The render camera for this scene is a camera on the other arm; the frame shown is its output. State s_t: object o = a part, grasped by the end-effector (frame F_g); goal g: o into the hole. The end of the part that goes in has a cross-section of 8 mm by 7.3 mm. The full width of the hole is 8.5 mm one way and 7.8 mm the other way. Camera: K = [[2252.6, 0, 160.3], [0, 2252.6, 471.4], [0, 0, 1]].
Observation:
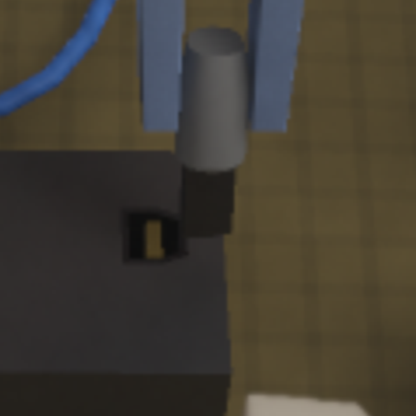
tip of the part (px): [206, 223]
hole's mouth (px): [154, 236]
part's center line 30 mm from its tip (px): [215, 42]
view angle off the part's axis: 57°
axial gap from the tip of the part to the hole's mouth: 7 mm
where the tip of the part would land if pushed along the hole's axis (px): [202, 253]
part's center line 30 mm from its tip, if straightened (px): [222, 87]
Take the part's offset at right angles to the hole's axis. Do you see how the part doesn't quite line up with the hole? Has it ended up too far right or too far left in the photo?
It's ended up too far right.
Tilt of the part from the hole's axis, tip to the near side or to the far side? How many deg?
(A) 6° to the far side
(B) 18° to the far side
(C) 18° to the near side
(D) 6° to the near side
C
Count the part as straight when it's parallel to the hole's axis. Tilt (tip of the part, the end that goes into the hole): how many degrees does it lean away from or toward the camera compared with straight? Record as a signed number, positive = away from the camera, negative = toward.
-18°
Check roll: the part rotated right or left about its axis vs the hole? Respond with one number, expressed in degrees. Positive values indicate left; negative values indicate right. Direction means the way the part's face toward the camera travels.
0
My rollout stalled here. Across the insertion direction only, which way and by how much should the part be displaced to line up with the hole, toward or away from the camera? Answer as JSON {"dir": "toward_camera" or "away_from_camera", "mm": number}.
{"dir": "away_from_camera", "mm": 2}
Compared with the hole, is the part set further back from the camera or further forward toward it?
Further forward
